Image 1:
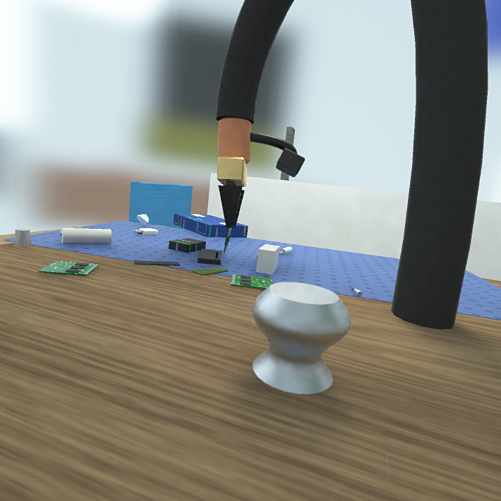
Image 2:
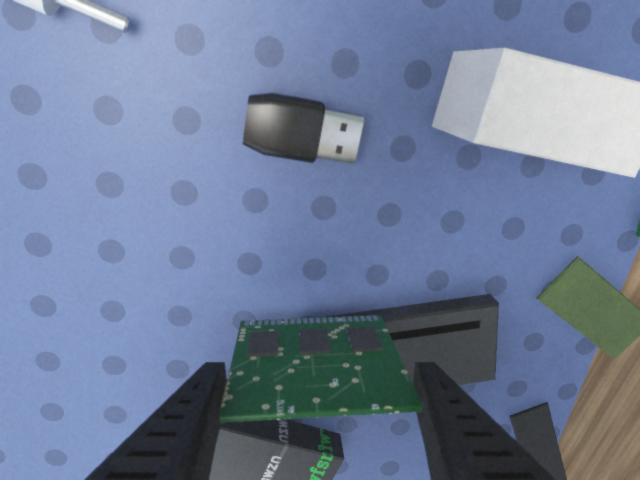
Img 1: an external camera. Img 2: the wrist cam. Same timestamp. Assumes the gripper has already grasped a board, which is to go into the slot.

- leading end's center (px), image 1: (225, 249)
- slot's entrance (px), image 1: (216, 255)
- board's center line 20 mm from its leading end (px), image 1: (228, 237)
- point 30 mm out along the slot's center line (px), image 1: (218, 234)
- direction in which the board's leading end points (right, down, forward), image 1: [-0.21, 0.96, 0.16]
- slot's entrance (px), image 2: (413, 333)
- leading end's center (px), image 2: (311, 319)
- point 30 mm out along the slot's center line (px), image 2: (444, 394)
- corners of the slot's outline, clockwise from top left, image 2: (345, 339), (480, 320), (480, 328), (346, 347)
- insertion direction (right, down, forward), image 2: [-0.09, -0.36, 0.93]
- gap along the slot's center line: 2.1 mm
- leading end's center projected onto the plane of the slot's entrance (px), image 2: (311, 316)
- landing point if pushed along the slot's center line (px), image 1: (225, 251)
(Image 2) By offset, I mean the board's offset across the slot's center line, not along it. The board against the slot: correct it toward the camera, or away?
away
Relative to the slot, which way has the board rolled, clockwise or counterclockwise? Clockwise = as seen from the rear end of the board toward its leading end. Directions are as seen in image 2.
clockwise
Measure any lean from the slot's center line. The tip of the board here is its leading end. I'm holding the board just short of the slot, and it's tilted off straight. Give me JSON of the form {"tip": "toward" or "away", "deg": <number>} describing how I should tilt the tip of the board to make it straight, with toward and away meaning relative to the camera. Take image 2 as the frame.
{"tip": "toward", "deg": 6}
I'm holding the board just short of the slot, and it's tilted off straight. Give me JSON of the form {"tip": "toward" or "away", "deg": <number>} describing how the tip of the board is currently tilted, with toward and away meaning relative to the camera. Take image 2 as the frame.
{"tip": "away", "deg": 6}
